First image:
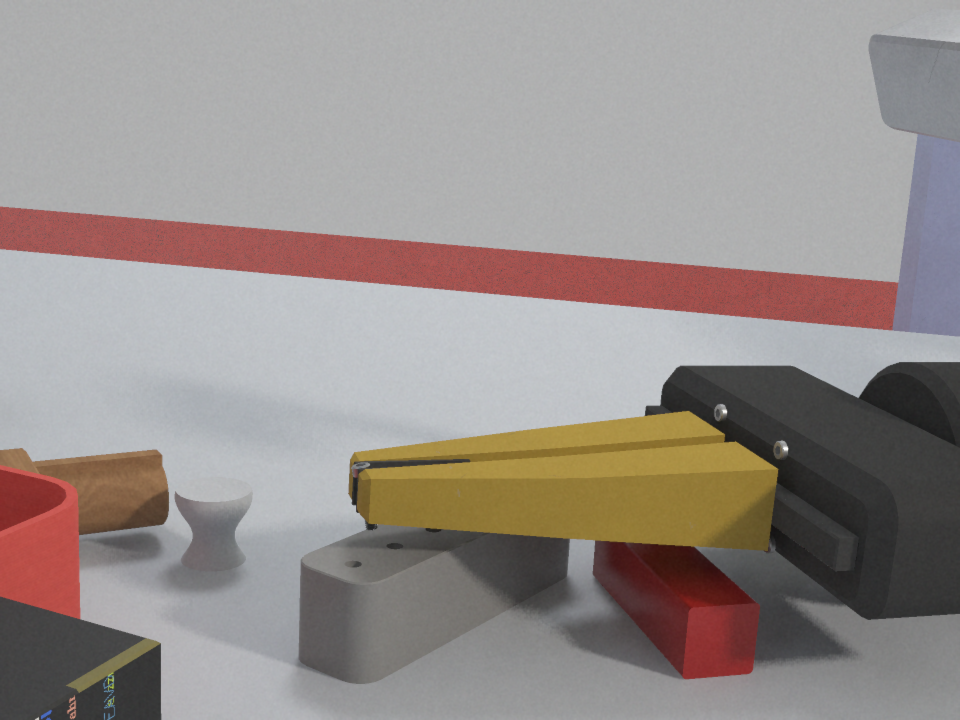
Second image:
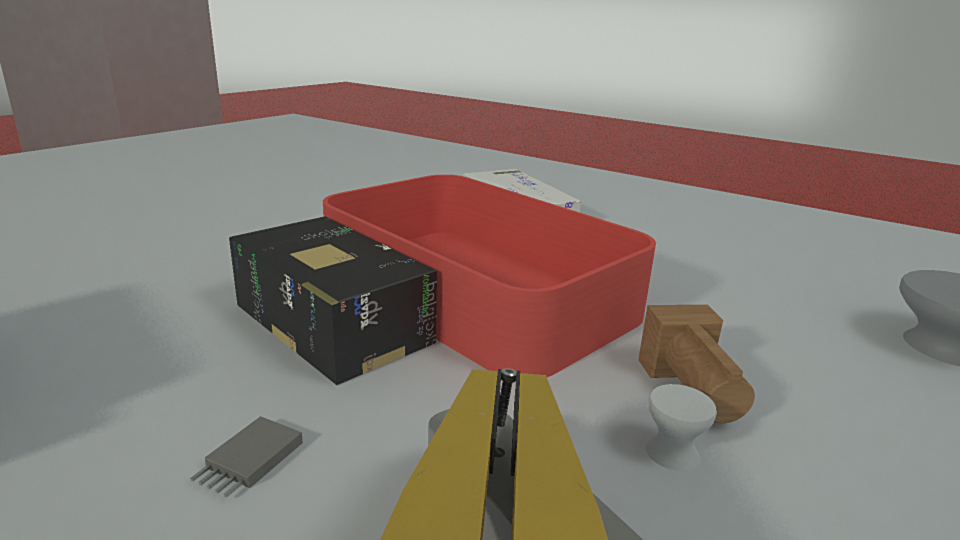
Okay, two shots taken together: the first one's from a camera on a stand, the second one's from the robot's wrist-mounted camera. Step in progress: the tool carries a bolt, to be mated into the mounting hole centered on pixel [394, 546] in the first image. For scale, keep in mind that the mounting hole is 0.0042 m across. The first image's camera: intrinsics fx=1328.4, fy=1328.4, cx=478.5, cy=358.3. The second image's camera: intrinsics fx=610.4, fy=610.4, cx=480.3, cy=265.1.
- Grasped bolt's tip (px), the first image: (371, 528)
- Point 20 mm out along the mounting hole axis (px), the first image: (397, 469)
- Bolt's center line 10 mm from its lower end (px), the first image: (365, 490)
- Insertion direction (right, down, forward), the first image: [-0.05, 0.97, 0.24]
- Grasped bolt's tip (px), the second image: (499, 424)
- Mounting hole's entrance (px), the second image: (497, 452)
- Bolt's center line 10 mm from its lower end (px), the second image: (505, 392)
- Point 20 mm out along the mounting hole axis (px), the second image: (501, 392)
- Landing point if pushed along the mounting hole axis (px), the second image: (499, 438)
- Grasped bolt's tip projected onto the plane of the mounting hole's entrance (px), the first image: (371, 547)
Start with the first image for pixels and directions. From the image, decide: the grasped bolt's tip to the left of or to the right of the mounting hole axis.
Left
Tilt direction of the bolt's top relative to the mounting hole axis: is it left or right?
Left
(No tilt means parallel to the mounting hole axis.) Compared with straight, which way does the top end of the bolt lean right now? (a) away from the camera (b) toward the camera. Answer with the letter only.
a
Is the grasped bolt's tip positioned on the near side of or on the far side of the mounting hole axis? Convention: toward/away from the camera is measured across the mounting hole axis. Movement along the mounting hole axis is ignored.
Near side
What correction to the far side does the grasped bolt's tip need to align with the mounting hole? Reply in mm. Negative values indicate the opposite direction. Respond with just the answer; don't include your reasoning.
1
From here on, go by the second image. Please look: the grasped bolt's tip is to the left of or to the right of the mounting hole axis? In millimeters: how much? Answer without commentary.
0 mm
